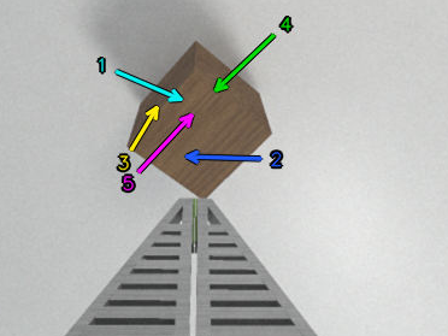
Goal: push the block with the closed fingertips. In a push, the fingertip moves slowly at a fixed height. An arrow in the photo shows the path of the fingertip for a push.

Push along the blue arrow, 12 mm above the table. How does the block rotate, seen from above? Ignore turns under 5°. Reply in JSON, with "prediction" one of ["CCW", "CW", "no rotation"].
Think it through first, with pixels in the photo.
The push goes from (259, 158) to (187, 156).
In the photo, it goes mostly left.
The center of mass is at (199, 117). Projected to the push's height, it's at (199, 105).
The push's line passes below the center of mass.
Pushing left, below the center of mass, turns it clockwise.
Answer: {"prediction": "CW"}
